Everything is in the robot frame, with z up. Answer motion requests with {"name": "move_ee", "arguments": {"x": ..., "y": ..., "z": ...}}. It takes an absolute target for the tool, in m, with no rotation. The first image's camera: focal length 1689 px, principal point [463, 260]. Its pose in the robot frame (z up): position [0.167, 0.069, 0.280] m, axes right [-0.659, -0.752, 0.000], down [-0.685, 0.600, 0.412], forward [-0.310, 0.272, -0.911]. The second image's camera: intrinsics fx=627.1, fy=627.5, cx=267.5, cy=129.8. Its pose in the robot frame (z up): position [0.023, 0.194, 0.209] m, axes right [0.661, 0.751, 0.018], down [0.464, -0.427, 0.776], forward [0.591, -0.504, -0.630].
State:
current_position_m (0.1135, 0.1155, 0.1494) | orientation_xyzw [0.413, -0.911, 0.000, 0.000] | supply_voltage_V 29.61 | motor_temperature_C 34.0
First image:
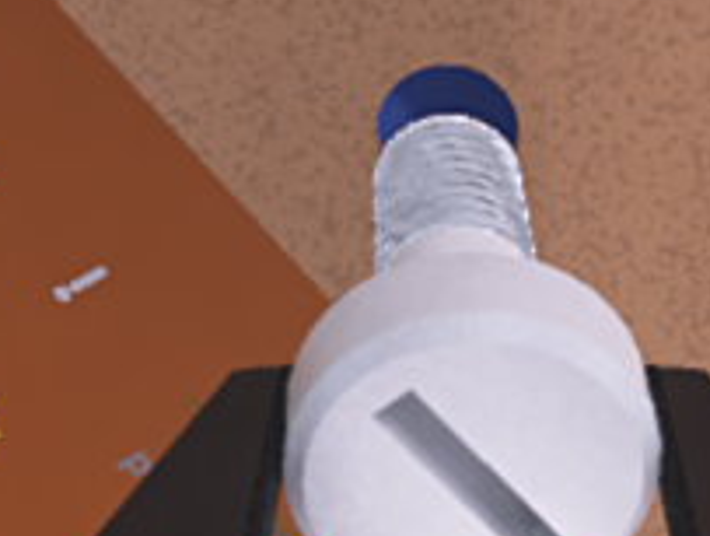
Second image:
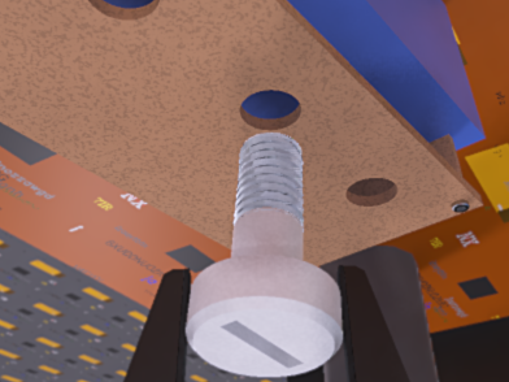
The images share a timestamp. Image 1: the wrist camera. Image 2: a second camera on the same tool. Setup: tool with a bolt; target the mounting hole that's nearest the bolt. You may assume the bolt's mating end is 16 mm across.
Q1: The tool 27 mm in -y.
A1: {"name": "move_ee", "arguments": {"x": 0.1135, "y": 0.0885, "z": 0.1494}}
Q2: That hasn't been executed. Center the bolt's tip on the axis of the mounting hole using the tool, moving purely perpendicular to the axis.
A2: {"name": "move_ee", "arguments": {"x": 0.1136, "y": 0.1155, "z": 0.1494}}
